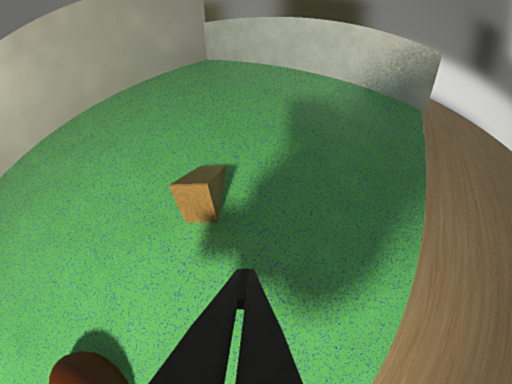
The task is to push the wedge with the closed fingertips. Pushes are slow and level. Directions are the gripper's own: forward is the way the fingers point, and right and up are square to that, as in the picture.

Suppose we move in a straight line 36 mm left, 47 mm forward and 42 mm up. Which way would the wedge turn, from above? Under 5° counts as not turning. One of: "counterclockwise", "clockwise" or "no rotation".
no rotation
